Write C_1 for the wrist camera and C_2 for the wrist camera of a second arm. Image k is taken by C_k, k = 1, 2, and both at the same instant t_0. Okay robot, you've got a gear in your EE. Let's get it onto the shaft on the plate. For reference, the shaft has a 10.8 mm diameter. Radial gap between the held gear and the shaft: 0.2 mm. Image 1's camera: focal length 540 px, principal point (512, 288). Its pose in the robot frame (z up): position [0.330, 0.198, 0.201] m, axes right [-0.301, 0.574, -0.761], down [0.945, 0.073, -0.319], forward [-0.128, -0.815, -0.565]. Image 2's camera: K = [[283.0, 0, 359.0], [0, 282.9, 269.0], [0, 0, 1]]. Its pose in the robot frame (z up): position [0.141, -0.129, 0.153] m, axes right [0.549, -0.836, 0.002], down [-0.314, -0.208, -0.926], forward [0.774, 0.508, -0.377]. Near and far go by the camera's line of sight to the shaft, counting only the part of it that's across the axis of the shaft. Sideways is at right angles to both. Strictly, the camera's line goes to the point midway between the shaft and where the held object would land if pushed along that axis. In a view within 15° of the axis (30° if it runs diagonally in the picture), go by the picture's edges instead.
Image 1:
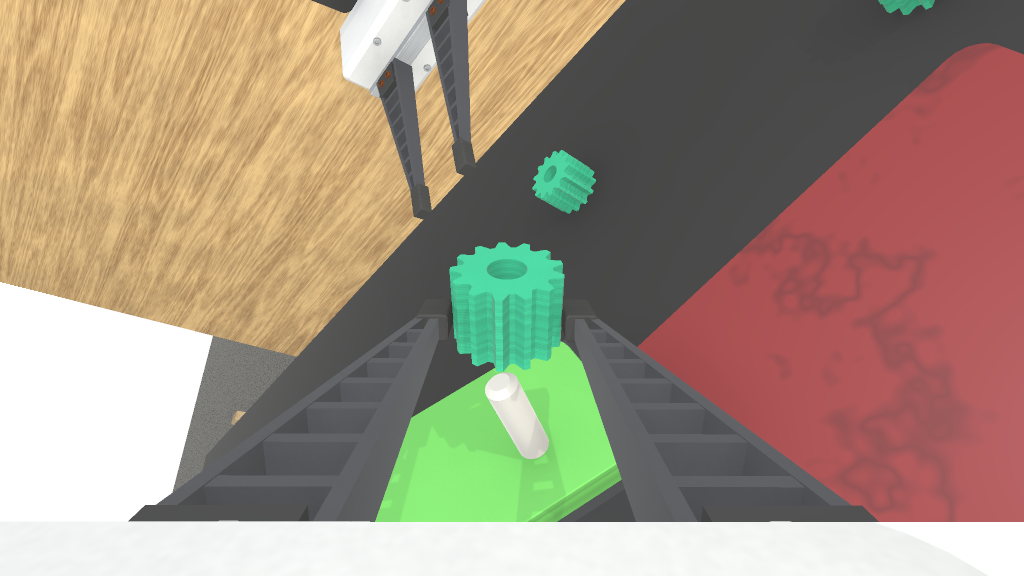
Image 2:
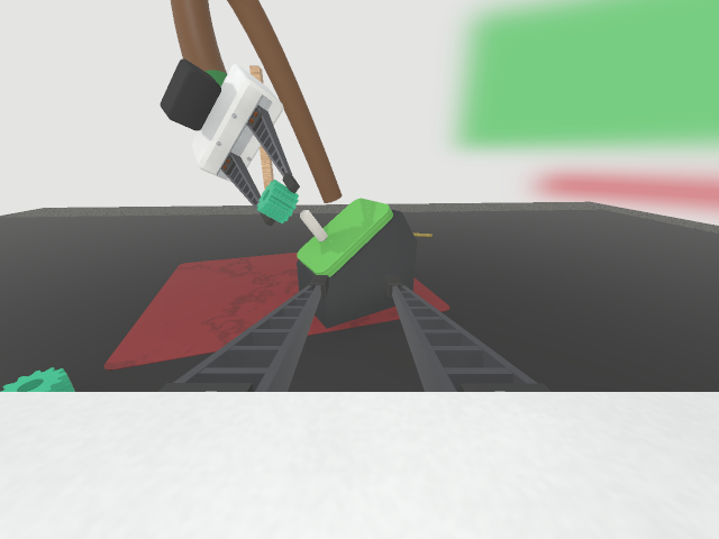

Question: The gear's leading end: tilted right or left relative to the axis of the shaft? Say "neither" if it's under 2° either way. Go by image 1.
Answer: left
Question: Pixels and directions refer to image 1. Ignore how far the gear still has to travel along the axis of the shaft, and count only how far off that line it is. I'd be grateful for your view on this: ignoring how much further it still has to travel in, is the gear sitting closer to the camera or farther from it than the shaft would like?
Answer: farther
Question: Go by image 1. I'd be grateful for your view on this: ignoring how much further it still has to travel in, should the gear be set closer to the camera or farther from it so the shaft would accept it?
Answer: closer
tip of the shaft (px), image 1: (499, 382)
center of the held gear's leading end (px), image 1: (507, 336)
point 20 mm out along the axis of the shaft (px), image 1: (474, 337)
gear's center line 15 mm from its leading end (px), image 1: (507, 293)
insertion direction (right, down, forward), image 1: [0.33, 0.73, 0.60]
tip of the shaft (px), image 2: (303, 212)
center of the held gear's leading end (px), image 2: (288, 208)
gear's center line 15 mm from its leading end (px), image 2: (274, 199)
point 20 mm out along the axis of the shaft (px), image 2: (289, 195)
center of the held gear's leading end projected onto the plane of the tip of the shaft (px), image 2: (297, 218)
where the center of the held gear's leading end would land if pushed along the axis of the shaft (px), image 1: (520, 363)
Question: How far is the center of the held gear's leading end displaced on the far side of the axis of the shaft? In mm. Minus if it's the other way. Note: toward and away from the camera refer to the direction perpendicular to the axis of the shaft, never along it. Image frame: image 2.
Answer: -3.6
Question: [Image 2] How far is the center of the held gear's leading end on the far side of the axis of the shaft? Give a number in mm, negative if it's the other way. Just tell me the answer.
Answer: -3.6
